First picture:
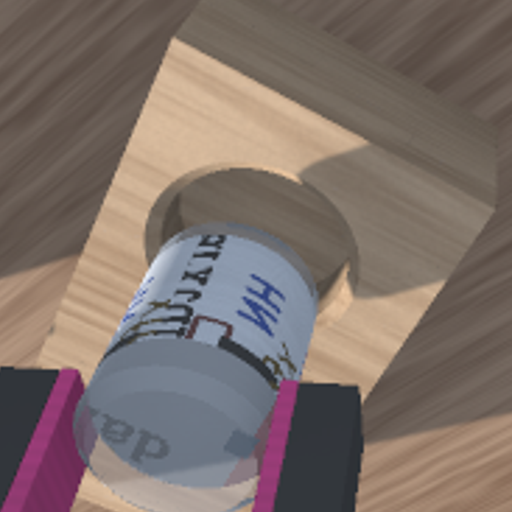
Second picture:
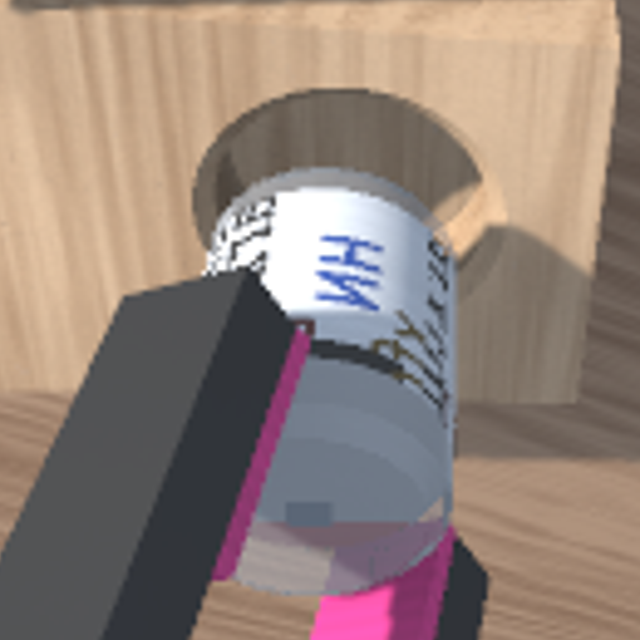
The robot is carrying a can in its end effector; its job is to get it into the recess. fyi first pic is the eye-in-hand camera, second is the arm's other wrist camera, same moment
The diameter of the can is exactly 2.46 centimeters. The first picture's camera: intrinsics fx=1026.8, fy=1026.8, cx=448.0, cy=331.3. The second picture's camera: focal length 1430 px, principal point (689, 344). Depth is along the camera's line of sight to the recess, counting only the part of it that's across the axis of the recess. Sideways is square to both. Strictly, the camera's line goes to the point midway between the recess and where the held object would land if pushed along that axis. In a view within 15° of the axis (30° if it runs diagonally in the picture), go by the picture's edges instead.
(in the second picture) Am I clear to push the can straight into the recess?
Yes. It's lined up and straight, so push it straight in.
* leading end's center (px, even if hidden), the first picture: (237, 287)
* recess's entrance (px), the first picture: (252, 259)
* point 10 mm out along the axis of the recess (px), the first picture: (238, 296)
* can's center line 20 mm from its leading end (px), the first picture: (204, 371)
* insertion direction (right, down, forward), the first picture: [0.05, -0.59, 0.81]
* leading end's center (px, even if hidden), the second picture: (337, 253)
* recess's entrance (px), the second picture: (352, 218)
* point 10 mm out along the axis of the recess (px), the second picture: (346, 277)
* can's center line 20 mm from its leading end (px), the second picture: (322, 386)
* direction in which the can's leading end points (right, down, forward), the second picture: [-0.11, -0.67, 0.73]
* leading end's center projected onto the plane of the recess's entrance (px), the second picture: (341, 215)
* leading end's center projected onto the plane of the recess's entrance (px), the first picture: (246, 263)
